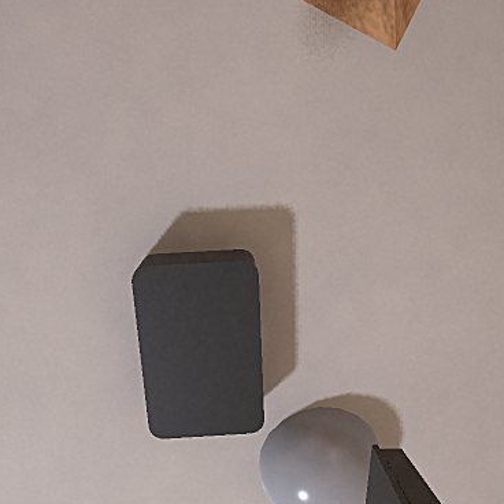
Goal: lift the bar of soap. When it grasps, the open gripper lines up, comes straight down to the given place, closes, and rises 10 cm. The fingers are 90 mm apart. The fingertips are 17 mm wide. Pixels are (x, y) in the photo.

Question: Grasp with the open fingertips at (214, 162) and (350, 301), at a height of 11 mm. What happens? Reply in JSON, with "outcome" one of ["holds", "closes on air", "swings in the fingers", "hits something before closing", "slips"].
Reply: {"outcome": "closes on air"}
